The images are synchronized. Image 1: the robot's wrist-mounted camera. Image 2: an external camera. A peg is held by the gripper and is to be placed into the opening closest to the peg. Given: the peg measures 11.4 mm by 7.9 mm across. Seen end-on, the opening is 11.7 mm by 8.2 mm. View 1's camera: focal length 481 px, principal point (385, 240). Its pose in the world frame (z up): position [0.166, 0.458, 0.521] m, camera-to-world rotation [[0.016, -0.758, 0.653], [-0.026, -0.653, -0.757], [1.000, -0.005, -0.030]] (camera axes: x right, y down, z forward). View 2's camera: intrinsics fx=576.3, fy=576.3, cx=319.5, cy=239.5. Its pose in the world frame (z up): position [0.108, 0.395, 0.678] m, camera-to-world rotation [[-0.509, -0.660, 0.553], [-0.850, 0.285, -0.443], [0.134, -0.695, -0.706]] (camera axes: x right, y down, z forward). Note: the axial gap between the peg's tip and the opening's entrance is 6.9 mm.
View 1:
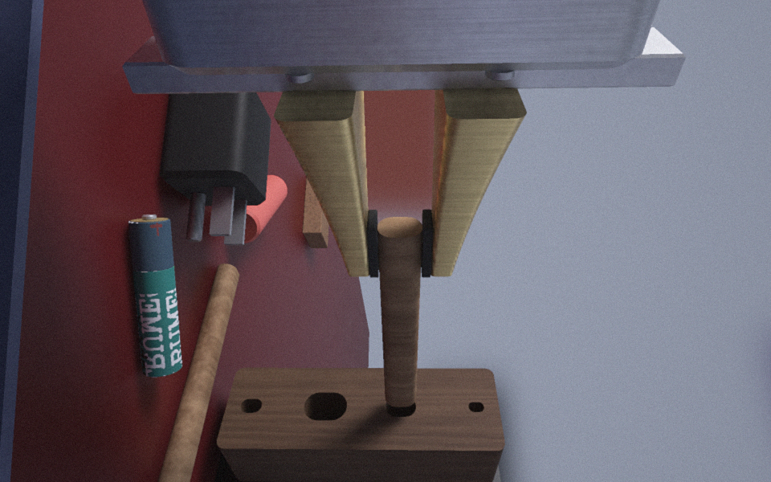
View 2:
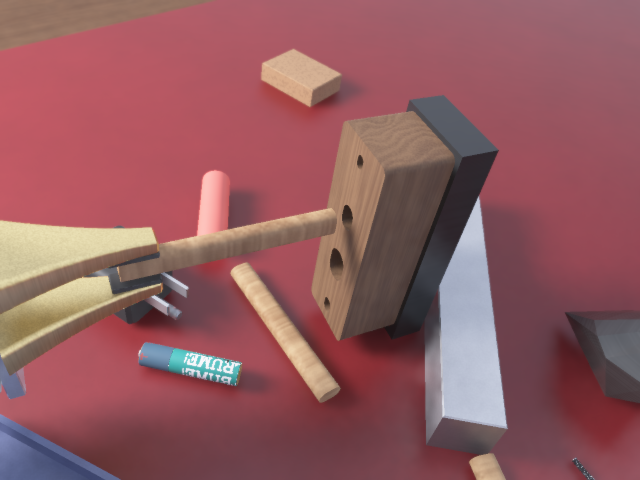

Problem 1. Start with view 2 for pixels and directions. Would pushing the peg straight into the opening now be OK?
Yes. It's lined up and straight, so slide it straight in.
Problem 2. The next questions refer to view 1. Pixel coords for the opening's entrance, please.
(400, 406)
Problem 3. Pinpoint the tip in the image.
(400, 396)
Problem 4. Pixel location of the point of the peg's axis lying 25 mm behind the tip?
(400, 358)
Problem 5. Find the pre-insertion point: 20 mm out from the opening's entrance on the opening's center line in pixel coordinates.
(400, 377)
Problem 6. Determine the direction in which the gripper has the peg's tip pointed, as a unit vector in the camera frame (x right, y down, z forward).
[0.02, 0.73, 0.68]
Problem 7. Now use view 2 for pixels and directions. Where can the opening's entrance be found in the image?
(347, 217)
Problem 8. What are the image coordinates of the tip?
(331, 221)
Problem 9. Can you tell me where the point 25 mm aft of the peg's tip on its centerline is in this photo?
(273, 233)
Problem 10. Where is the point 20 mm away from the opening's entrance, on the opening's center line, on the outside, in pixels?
(302, 227)
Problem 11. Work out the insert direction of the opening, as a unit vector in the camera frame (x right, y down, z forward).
[0.90, -0.21, 0.38]
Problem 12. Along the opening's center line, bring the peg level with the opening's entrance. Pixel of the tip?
(347, 217)
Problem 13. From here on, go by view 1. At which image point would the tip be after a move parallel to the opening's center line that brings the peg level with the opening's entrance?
(400, 406)
